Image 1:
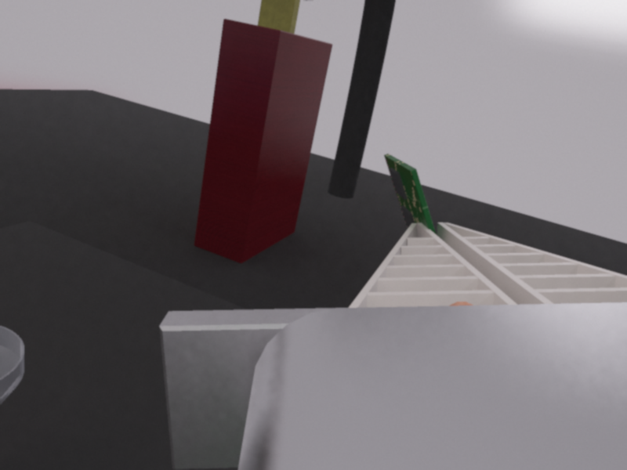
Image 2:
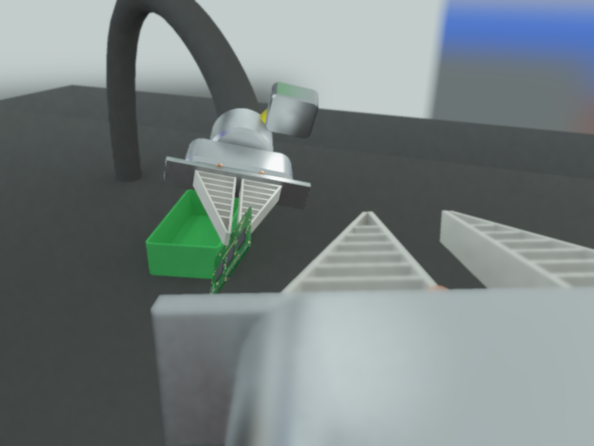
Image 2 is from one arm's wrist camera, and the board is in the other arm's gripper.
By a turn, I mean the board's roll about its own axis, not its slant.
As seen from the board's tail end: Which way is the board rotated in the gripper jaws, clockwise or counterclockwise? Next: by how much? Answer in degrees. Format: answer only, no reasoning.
counterclockwise, 19.1°
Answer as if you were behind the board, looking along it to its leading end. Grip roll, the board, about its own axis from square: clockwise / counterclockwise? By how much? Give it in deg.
counterclockwise, 19.1°
